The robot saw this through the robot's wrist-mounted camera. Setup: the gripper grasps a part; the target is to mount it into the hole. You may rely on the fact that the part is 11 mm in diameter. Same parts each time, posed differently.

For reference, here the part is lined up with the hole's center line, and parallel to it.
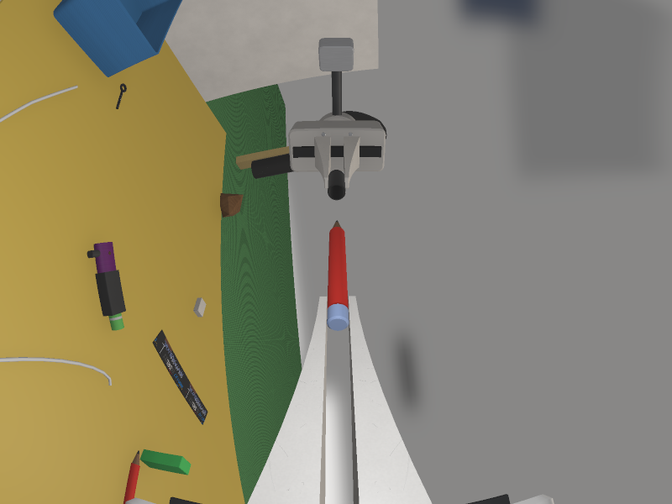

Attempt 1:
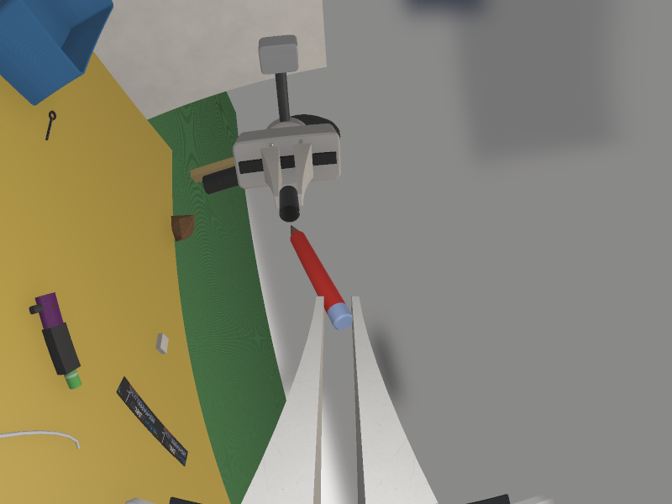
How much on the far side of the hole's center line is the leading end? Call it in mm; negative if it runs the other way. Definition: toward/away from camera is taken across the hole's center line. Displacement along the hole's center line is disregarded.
+2.9
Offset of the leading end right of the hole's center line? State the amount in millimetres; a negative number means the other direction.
+0.5
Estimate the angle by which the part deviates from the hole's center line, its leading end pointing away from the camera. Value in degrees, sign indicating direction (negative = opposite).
0
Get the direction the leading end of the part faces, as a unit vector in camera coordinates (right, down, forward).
[-0.36, -0.53, 0.77]
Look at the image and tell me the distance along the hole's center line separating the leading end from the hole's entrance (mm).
14.7 mm

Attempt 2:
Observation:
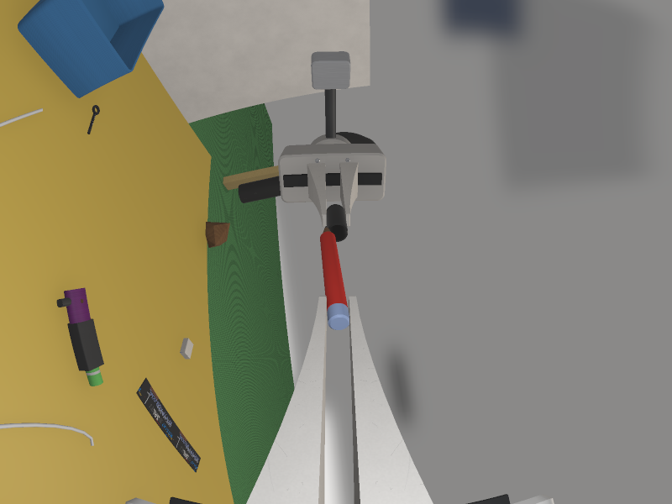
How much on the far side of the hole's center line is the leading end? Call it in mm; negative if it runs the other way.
-6.4
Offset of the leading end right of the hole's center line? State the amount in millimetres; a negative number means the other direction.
-8.4
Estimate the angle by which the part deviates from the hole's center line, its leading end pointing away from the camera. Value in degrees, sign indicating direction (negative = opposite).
0
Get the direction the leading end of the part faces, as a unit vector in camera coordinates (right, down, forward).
[-0.09, -0.53, 0.84]
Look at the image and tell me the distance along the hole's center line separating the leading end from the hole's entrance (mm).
0.2 mm

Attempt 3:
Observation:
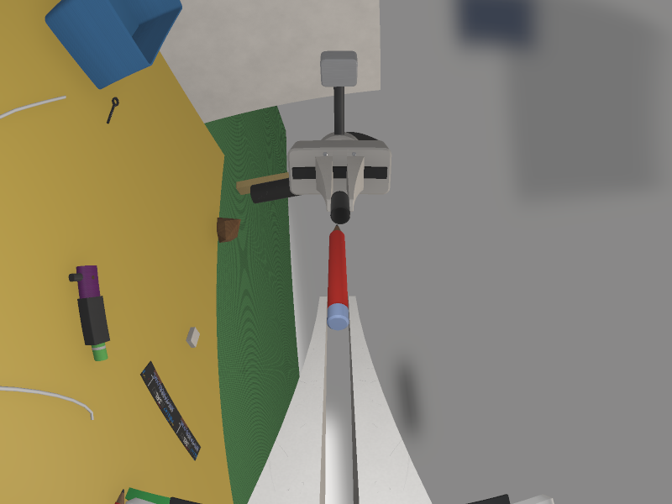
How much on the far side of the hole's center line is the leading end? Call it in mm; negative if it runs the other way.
+0.4
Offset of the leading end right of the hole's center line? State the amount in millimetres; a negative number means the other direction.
-2.9
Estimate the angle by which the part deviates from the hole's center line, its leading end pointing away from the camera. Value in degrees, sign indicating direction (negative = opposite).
-3
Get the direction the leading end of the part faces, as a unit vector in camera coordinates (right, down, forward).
[0.00, -0.54, 0.84]
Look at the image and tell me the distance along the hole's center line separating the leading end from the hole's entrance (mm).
17.1 mm

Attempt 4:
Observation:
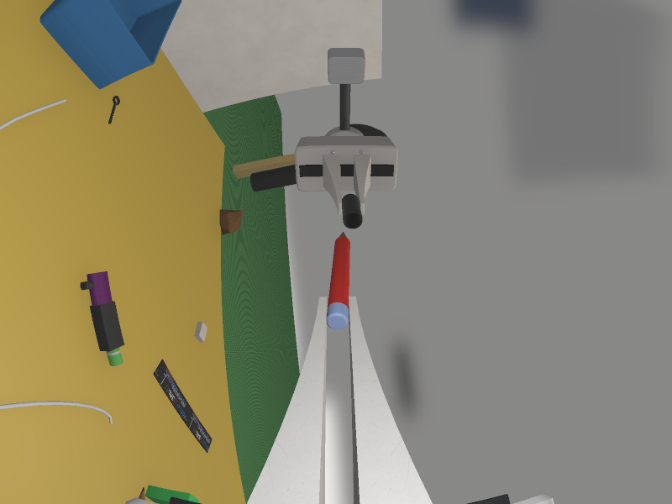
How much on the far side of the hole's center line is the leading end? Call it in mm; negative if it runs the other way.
-1.3
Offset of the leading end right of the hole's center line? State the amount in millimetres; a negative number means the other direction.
-8.6
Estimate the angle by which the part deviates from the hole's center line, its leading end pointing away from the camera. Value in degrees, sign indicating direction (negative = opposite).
+5
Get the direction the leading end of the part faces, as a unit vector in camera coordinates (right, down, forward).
[0.05, -0.48, 0.88]
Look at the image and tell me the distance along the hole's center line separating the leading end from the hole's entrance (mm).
20.1 mm

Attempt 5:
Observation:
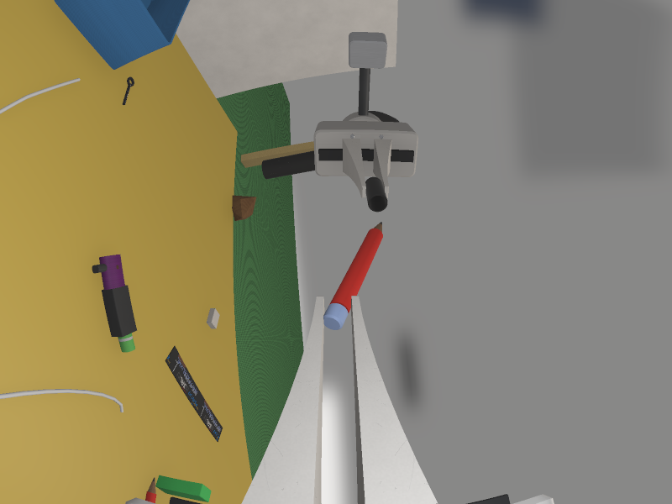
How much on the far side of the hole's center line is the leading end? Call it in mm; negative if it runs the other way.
+2.3
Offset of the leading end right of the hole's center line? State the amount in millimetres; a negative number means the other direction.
-0.8
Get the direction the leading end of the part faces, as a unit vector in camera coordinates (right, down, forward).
[0.35, -0.55, 0.76]
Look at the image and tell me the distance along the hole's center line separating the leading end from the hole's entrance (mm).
27.0 mm

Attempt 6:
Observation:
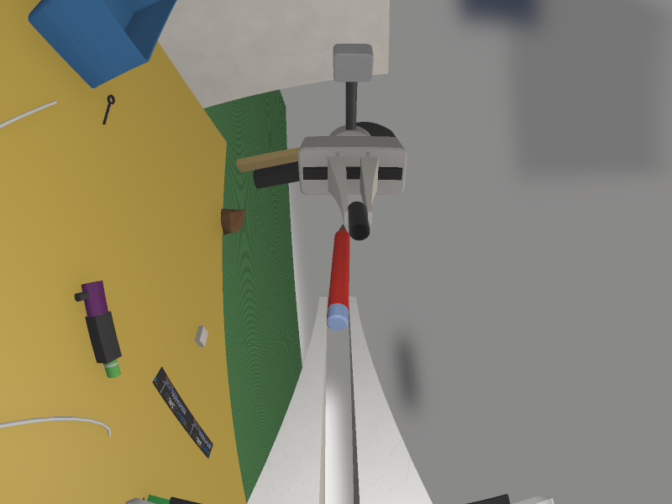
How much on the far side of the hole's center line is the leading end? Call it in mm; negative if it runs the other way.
-7.6
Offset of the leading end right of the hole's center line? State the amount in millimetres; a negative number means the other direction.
-12.3
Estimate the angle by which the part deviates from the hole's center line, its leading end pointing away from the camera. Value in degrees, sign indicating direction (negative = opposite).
+2
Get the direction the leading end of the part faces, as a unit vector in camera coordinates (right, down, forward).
[0.05, -0.54, 0.84]
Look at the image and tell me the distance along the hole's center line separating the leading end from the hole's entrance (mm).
0.2 mm

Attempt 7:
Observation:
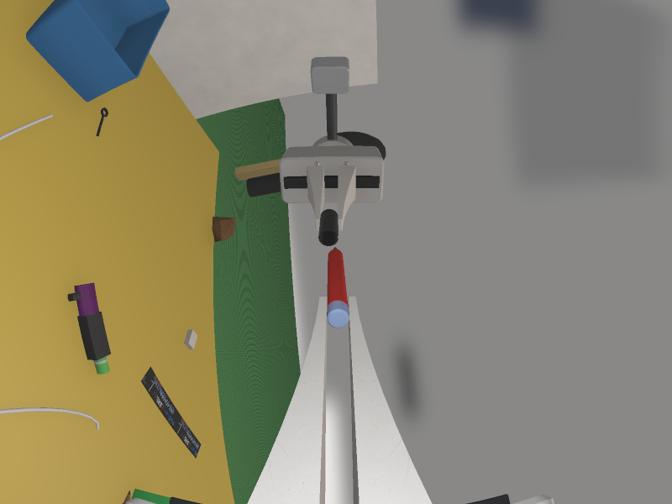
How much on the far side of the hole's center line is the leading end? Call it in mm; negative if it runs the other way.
+1.7
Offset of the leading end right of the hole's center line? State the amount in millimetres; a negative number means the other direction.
+5.4
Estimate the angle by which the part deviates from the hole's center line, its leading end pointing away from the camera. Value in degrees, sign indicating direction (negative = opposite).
+13
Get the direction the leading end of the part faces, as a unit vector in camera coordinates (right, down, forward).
[-0.02, -0.35, 0.94]
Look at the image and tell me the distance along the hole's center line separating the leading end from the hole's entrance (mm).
11.9 mm
